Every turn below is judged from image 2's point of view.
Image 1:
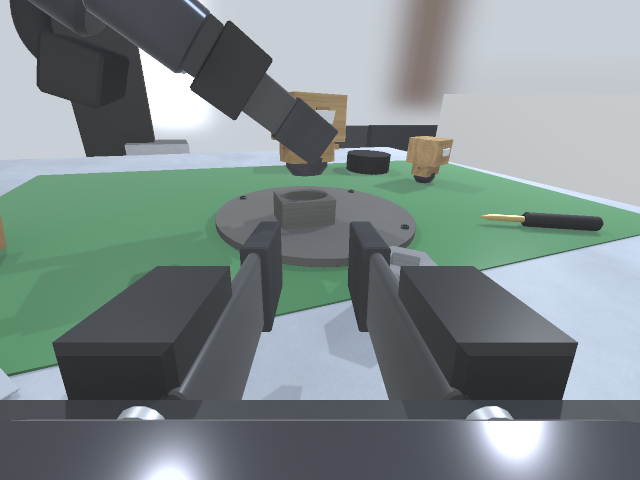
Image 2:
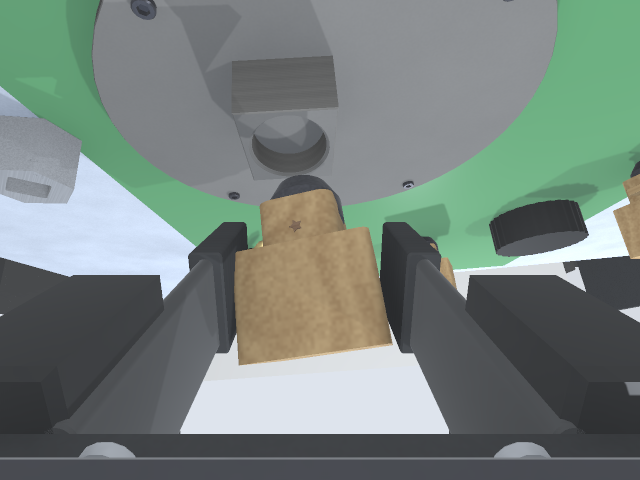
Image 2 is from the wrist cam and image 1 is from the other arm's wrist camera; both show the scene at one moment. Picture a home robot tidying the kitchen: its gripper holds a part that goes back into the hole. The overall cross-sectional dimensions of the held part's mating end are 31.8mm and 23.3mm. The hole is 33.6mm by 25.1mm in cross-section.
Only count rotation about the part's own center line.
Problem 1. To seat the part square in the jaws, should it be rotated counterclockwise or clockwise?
clockwise
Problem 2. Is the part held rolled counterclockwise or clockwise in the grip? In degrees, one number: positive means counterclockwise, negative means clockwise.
12.6
